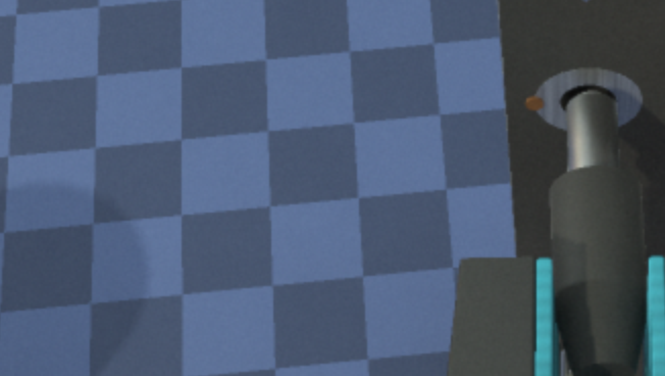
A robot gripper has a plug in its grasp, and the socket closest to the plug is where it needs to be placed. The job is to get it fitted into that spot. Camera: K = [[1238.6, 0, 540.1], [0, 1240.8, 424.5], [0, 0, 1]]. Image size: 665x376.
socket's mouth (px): x=588, y=101
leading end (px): x=591, y=101
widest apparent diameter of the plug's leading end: 35 px
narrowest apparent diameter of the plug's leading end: 21 px
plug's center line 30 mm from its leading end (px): x=603, y=357
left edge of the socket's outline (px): x=560, y=102
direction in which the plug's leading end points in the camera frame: [-0.03, -0.94, 0.35]
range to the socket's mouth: 14.2 cm
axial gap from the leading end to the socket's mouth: 2 mm
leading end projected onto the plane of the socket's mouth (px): x=591, y=85
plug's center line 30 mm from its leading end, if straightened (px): x=593, y=357
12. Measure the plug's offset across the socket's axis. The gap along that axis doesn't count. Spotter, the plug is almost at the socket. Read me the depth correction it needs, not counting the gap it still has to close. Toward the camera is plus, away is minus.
-3 mm
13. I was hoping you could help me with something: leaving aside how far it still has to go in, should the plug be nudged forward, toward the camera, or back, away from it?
back
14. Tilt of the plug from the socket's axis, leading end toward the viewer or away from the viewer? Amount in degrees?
away, 0.1°
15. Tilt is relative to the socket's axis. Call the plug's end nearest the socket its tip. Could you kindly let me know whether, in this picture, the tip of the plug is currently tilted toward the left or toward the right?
The tip is tilted toward the left.
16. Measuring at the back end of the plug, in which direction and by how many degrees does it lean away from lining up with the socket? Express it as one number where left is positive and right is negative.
-1.8°
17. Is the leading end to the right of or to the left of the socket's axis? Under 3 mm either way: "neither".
neither
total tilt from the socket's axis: 1.8°
